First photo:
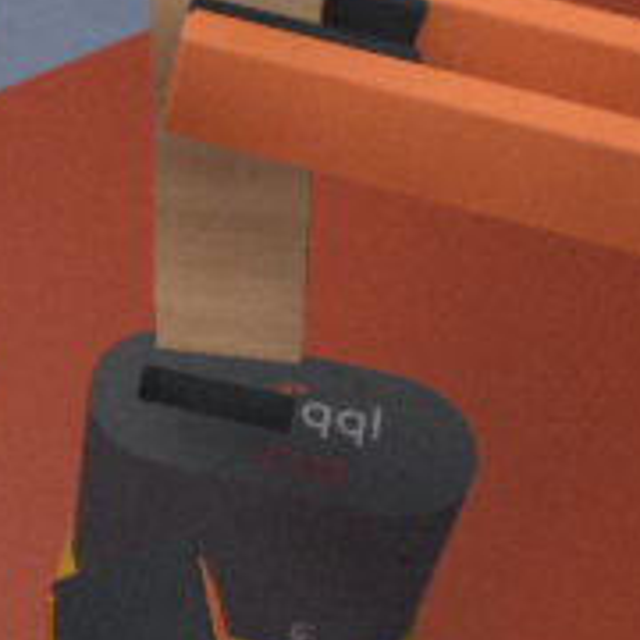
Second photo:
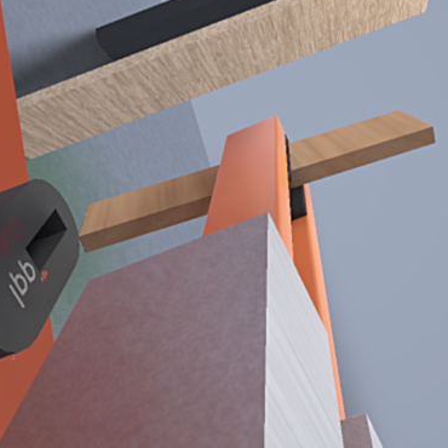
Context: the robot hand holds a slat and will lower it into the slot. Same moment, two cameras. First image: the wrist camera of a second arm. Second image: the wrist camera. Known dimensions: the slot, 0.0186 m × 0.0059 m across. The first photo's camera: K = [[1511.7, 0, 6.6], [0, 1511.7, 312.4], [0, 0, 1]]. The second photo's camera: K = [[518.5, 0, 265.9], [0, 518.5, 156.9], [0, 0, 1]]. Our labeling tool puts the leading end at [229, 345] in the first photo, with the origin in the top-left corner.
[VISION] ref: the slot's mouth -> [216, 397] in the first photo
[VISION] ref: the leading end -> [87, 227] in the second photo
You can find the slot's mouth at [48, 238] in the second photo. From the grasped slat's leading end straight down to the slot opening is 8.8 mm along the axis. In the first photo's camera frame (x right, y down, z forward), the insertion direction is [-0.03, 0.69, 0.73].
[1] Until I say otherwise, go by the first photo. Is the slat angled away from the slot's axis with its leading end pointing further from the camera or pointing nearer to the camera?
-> Nearer
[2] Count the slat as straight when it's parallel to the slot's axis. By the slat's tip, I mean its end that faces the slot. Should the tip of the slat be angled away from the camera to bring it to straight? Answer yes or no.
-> yes
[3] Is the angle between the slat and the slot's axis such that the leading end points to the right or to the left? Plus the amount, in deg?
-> Right, 8°
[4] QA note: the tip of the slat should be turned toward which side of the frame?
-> Left
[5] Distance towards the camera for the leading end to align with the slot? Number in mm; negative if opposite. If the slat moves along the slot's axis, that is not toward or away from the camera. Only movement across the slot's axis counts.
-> 0.6
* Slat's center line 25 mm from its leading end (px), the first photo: [233, 165]
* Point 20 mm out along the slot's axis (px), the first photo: [240, 281]
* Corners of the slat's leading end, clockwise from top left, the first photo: [162, 328], [303, 343], [299, 364], [156, 348]
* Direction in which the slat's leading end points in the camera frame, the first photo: [0.08, 0.78, 0.62]
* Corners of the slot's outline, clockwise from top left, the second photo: [55, 208], [67, 229], [39, 272], [24, 248]
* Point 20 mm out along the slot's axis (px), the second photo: [134, 206]
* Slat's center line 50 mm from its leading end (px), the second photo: [308, 158]
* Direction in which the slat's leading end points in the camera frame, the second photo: [-0.95, 0.29, -0.11]
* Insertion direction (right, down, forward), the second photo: [-0.94, 0.34, 0.06]
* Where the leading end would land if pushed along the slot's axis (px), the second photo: [48, 241]
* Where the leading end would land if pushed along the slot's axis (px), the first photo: [219, 394]
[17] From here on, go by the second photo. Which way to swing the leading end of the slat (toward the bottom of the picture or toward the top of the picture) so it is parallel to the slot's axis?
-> Down
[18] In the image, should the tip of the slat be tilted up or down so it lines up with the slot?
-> down
